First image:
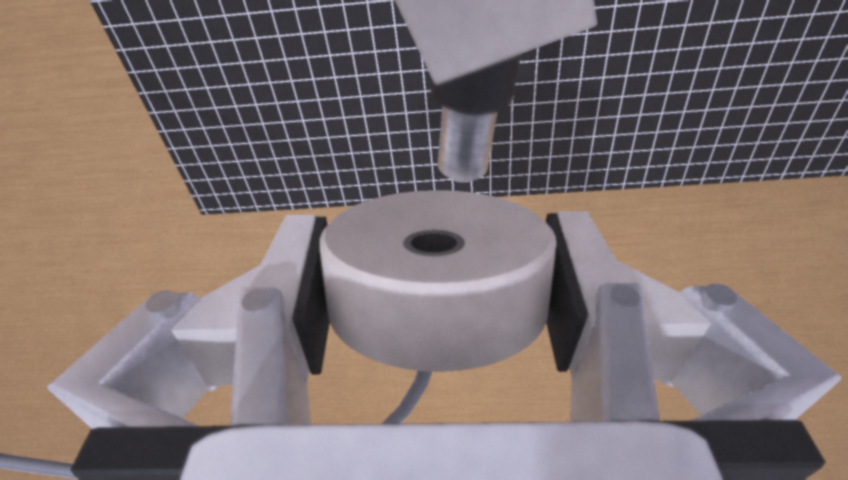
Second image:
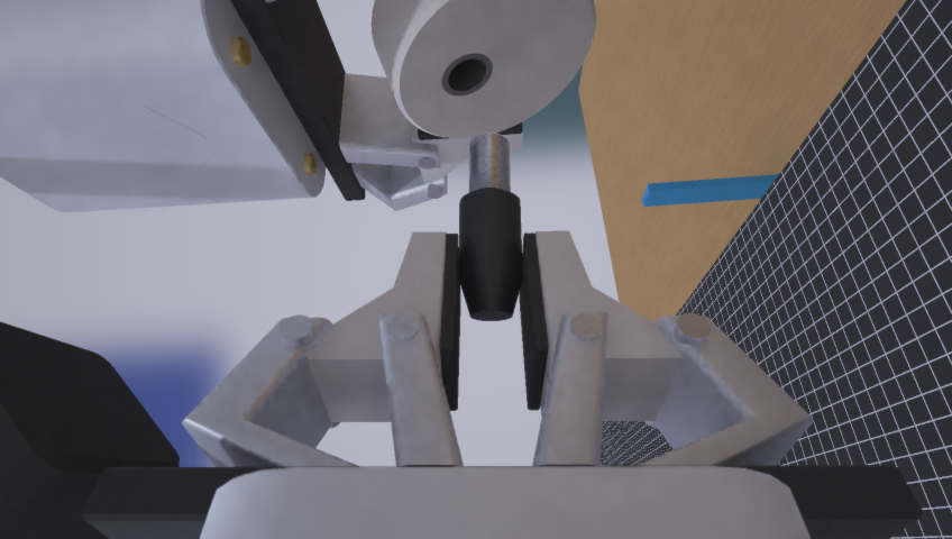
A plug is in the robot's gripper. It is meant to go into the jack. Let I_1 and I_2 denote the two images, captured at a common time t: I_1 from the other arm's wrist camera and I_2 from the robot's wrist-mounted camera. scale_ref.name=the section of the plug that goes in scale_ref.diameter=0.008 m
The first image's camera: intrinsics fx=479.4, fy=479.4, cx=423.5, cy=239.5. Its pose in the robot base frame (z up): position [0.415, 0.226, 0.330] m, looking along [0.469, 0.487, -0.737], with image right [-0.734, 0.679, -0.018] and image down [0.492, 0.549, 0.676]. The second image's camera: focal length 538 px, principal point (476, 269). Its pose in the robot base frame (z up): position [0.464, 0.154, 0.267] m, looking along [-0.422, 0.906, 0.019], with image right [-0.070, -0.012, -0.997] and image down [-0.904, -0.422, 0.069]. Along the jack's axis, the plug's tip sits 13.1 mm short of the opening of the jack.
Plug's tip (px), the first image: (461, 171)
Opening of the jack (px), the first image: (433, 242)
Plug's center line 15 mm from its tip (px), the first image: (472, 86)
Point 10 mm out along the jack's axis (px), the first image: (433, 188)
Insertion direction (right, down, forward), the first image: [0.01, 0.91, 0.42]
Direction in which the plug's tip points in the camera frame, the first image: [-0.05, 0.70, 0.72]
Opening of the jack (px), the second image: (467, 75)
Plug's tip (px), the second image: (489, 139)
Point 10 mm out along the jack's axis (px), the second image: (485, 112)
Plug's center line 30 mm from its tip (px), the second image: (490, 282)
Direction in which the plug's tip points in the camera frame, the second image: [0.00, -0.94, 0.33]
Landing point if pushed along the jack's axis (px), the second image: (466, 92)
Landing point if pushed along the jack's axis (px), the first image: (460, 243)
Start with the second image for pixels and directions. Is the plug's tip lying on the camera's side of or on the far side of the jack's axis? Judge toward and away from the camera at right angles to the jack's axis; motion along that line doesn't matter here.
Far side
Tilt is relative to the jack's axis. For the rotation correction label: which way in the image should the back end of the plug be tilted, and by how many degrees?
Right, 21°
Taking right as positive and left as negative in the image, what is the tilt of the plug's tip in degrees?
21°
